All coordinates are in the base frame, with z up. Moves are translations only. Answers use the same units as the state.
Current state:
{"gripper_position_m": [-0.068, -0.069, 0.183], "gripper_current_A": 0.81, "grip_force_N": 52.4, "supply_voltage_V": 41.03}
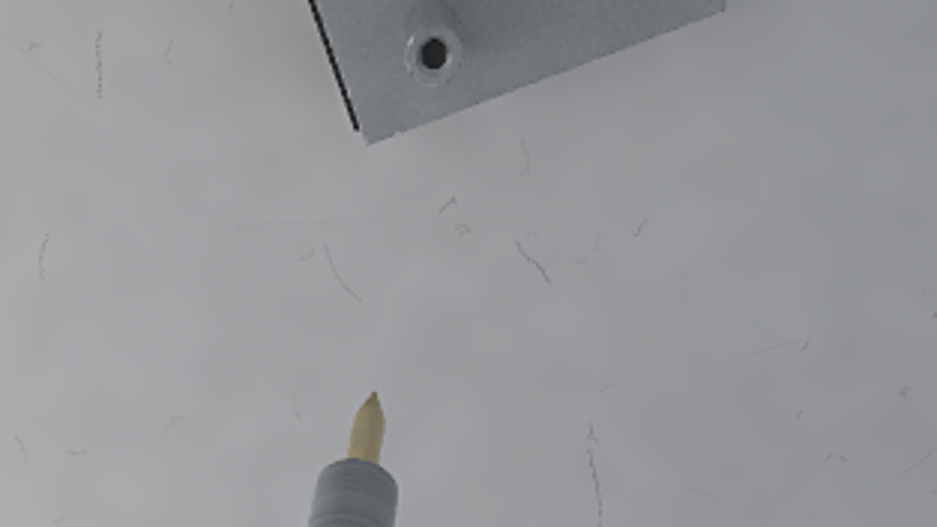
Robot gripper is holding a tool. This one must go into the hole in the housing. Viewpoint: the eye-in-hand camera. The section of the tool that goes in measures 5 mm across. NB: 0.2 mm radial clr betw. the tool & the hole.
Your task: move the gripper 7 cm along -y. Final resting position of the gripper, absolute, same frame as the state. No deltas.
[-0.068, -0.139, 0.183]
